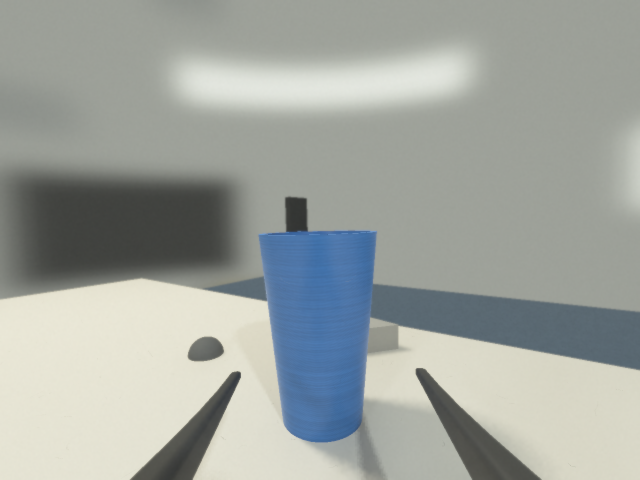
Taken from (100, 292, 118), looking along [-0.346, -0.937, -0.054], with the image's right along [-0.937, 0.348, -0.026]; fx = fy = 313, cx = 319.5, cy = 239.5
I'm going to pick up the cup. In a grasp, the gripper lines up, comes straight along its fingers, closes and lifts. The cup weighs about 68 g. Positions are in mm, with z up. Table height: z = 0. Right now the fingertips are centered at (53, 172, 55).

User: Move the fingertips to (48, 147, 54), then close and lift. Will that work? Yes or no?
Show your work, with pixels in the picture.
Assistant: Open fingertips: (246, 351) and (392, 348)
Their height above the table: 54 mm
Way in: clear.
Between the pads: nothing. They close 3 mm short of it.
Answer: No

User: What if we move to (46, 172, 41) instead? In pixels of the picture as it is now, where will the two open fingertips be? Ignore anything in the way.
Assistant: (259, 403) and (429, 400)

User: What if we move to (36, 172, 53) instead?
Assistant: (280, 370) and (447, 367)

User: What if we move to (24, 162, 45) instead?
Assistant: (302, 373) and (452, 370)

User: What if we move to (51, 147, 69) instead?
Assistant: (238, 323) and (386, 320)

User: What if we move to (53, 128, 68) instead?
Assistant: (231, 315) and (363, 312)

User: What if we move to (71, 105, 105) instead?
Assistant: (195, 248) and (318, 245)

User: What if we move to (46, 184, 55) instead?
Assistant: (264, 383) and (450, 380)

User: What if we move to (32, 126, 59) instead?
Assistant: (269, 324) and (395, 322)
